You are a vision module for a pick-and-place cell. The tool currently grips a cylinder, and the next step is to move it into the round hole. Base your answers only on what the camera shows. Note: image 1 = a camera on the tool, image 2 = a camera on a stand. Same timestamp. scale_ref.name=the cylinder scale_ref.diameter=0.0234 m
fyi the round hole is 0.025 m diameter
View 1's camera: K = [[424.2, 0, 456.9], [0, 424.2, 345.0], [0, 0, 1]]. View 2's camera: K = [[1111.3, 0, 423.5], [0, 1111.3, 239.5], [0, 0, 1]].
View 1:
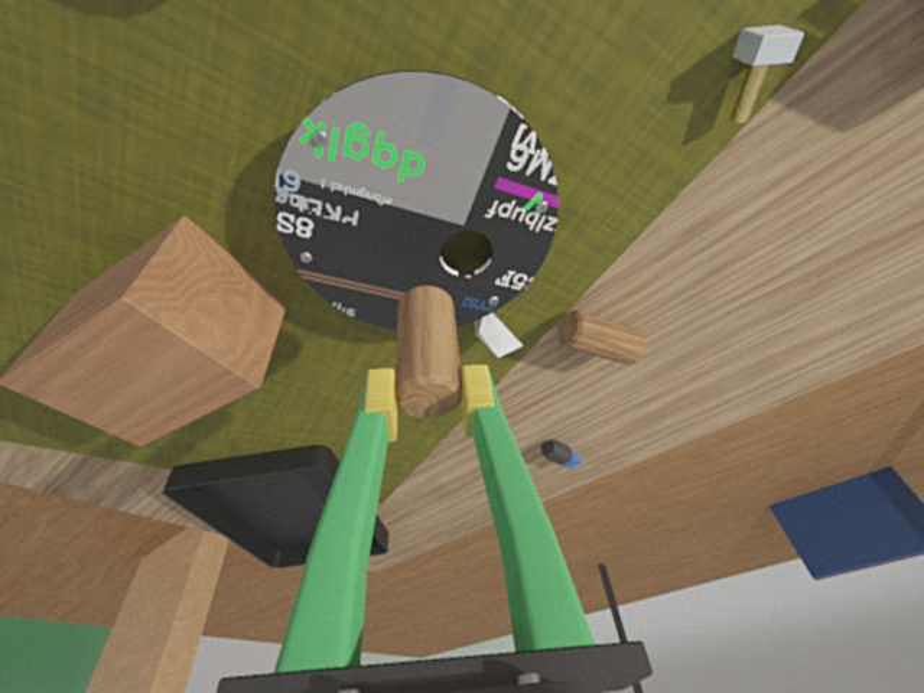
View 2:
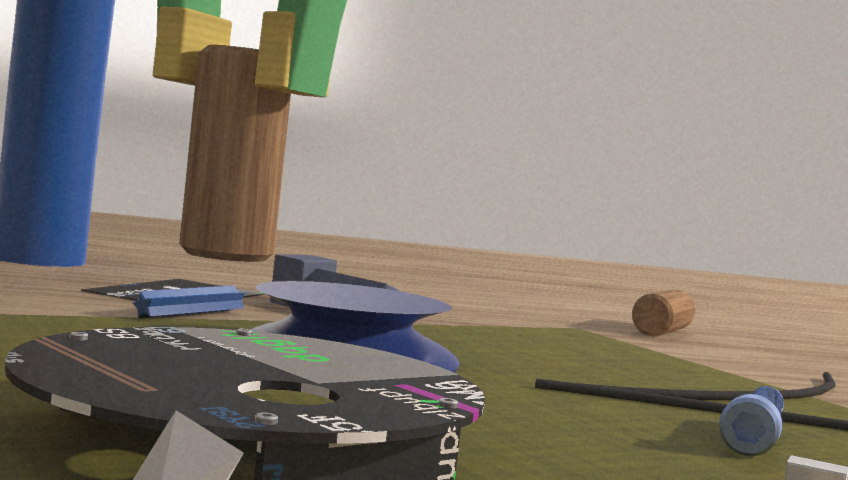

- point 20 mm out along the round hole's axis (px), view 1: [470, 279]
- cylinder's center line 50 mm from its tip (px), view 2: [247, 54]
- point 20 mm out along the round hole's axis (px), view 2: [297, 311]
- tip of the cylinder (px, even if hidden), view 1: [425, 305]
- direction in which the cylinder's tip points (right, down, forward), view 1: [-0.08, -0.71, 0.70]
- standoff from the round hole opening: 31 mm
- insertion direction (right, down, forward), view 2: [-0.11, 0.99, 0.07]
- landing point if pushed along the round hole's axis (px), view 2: [213, 378]
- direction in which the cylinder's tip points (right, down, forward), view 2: [-0.11, 0.99, 0.07]

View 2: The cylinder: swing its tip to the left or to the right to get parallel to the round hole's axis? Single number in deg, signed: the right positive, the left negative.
0.0
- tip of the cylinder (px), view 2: [226, 256]
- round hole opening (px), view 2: [289, 392]
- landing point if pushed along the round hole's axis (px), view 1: [424, 263]
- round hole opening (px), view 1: [466, 254]

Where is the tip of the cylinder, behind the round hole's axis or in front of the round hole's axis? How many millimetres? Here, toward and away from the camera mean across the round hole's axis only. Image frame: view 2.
behind, 8 mm

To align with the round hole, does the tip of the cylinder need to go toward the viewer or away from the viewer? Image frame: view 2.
toward
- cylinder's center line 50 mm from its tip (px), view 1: [429, 399]
